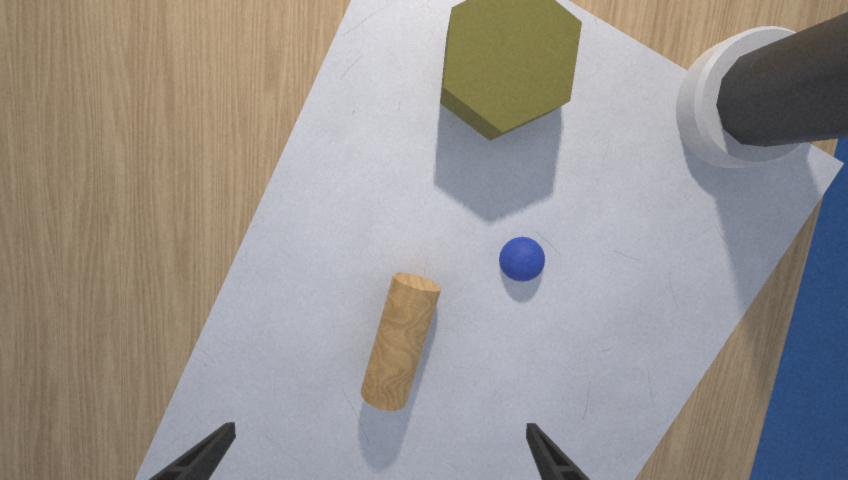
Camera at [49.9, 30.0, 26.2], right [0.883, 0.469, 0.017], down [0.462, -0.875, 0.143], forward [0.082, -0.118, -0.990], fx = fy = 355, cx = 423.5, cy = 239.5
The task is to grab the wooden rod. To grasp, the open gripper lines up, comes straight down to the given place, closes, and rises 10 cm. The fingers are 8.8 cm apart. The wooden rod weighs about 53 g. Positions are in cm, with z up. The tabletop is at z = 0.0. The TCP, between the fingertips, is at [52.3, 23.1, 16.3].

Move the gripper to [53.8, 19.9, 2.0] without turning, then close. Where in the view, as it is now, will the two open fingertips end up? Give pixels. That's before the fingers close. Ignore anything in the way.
[338, 340] and [461, 340]

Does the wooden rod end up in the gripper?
Yes

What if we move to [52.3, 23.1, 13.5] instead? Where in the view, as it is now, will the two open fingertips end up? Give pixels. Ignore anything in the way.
[272, 380] and [504, 381]

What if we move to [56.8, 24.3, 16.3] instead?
[386, 459] and [669, 459]
